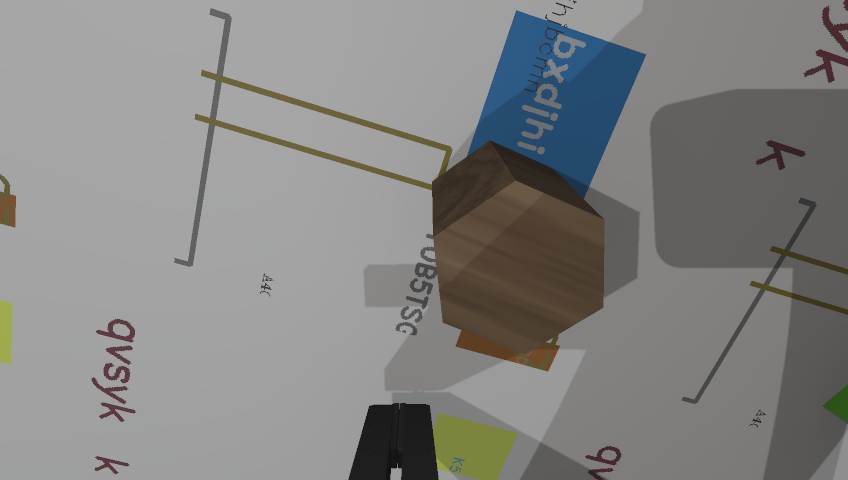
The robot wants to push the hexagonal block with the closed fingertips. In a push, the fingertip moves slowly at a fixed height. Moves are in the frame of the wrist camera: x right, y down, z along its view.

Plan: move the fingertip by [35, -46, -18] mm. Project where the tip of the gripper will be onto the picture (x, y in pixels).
[532, 255]

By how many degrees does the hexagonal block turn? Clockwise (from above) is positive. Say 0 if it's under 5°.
-28
